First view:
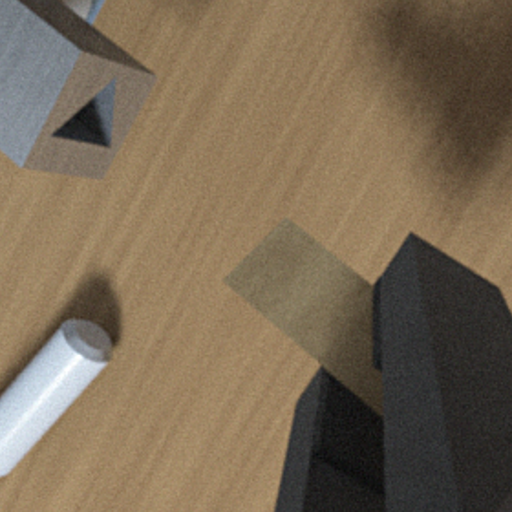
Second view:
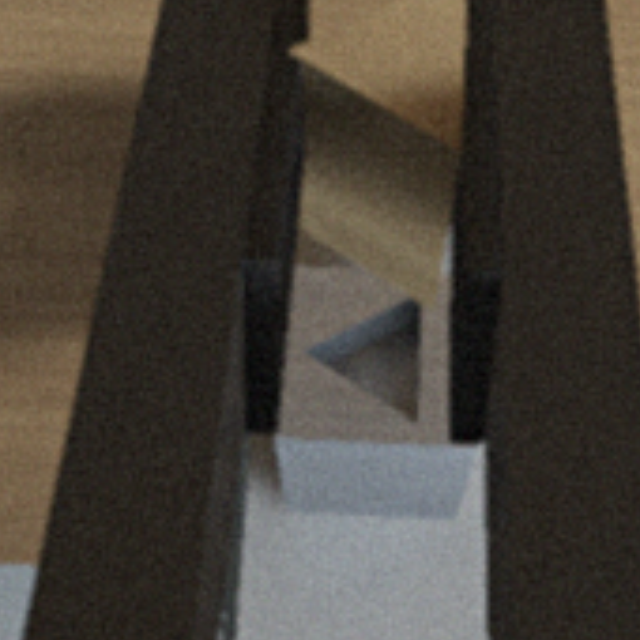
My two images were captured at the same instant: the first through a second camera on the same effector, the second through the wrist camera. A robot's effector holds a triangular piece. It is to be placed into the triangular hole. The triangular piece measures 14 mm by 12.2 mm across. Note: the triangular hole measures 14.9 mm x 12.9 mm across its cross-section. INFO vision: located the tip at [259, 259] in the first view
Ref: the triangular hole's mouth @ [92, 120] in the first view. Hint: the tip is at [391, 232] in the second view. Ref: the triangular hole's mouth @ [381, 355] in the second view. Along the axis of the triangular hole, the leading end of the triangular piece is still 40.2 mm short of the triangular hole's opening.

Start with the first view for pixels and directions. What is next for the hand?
It's lined up and straight, so guide it straight in.
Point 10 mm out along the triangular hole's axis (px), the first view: [131, 152]
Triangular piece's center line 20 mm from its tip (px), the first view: [353, 336]
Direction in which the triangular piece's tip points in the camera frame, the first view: [-0.74, -0.60, 0.29]
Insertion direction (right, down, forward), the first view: [-0.74, -0.60, 0.29]
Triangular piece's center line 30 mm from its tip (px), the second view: [402, 96]
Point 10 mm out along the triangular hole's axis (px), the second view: [382, 329]
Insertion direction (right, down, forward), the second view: [-0.02, 0.39, 0.92]
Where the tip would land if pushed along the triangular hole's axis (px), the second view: [382, 354]
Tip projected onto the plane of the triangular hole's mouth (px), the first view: [92, 121]
